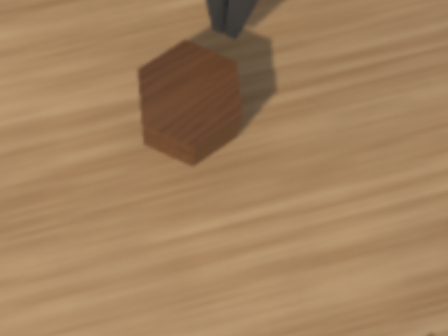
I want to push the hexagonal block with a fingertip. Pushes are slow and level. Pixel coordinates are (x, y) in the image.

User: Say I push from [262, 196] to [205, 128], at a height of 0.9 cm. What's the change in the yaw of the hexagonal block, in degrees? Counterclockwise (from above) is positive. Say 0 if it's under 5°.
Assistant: 0
